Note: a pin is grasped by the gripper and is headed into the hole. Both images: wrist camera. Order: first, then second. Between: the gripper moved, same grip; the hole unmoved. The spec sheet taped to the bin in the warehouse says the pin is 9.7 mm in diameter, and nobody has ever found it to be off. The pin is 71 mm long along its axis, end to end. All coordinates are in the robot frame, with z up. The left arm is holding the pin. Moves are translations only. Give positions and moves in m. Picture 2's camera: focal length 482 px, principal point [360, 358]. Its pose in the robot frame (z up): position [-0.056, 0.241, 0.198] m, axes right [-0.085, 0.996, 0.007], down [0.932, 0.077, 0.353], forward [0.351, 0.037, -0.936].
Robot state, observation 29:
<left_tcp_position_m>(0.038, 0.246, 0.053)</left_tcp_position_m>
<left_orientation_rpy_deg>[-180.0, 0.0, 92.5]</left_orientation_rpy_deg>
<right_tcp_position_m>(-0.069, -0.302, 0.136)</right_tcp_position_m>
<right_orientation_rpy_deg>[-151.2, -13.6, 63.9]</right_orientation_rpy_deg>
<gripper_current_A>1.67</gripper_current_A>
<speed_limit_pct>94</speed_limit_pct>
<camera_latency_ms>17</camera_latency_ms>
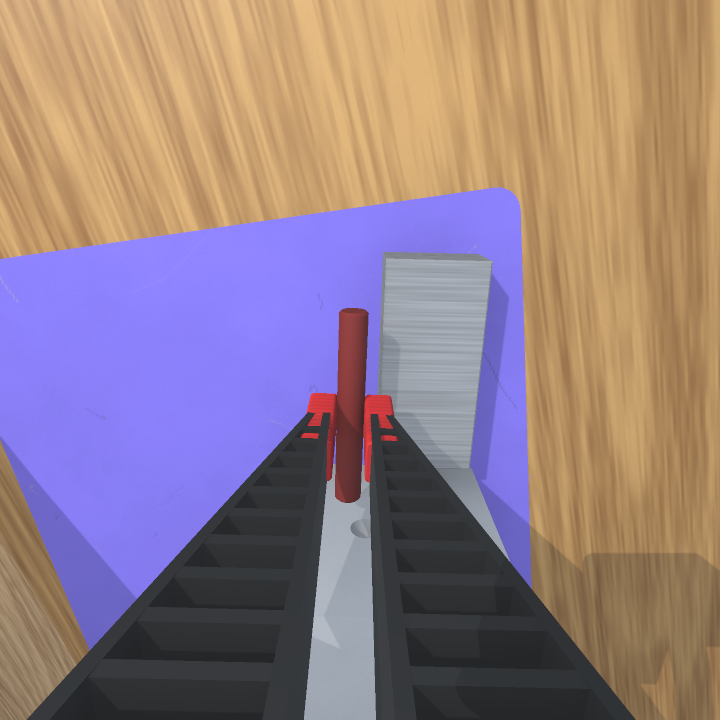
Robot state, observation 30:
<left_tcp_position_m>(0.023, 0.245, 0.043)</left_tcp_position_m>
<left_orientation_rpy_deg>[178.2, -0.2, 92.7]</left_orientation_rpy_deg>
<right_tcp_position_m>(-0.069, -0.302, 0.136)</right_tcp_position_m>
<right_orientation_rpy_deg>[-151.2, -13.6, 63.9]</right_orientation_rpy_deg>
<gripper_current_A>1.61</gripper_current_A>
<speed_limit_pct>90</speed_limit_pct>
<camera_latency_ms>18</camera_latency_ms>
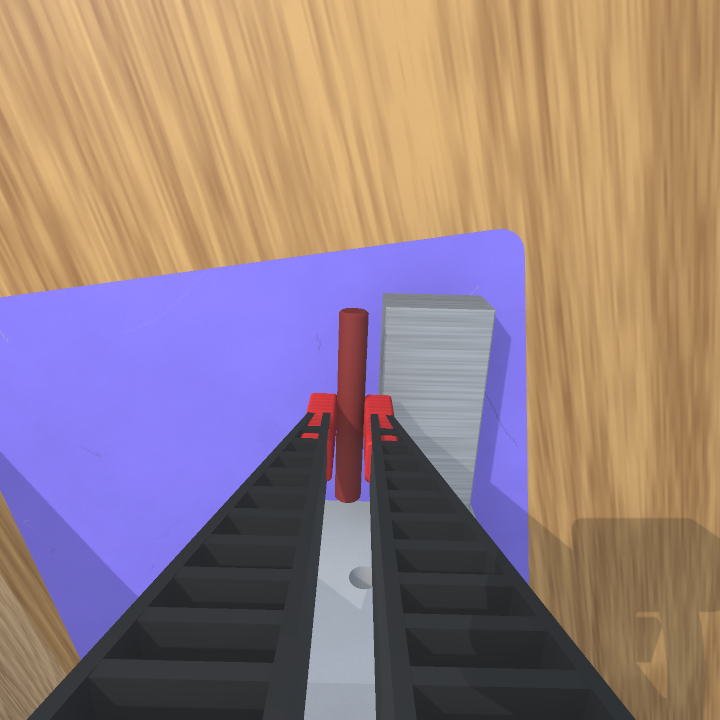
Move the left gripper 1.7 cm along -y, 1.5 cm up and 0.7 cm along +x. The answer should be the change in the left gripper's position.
(0.007, -0.017, 0.015)

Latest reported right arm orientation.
[-151.2, -13.6, 63.9]

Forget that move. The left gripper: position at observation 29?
(0.038, 0.246, 0.053)

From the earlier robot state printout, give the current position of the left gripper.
(0.023, 0.245, 0.043)
